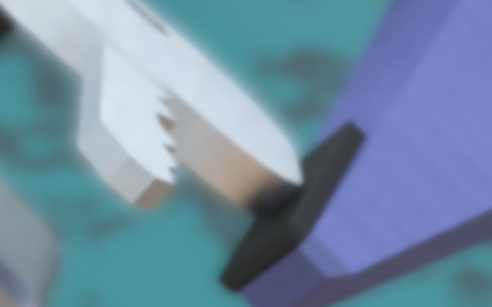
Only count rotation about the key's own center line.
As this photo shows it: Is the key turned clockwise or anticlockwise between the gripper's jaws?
anticlockwise
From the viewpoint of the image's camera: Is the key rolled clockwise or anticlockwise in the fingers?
anticlockwise
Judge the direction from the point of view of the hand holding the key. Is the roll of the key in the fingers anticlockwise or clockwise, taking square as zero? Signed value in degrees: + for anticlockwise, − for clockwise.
-5.2
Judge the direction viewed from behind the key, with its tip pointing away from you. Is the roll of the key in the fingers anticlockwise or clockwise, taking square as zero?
clockwise
